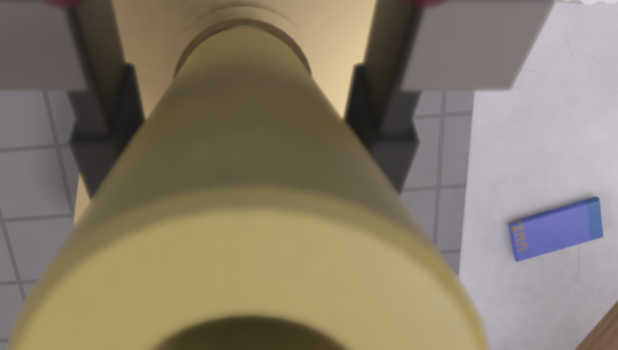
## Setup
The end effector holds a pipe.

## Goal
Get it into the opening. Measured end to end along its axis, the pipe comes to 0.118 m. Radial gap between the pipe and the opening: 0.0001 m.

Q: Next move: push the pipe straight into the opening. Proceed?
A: Yes. It's lined up and straight, so guide it straight in.

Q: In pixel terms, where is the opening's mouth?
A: (243, 92)

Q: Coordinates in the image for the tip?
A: (242, 96)

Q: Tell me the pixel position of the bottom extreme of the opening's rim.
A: (243, 153)

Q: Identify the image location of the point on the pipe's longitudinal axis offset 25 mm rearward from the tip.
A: (243, 117)

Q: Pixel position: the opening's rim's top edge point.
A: (242, 25)

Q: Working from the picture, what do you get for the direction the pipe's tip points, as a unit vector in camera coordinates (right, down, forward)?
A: [-0.01, -0.38, 0.93]

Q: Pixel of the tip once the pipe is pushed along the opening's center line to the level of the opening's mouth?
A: (243, 92)

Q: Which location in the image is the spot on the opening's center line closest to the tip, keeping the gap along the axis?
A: (243, 96)

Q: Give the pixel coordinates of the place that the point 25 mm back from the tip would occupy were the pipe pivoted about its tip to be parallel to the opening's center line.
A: (242, 117)

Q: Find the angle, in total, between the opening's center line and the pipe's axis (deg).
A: 0 degrees
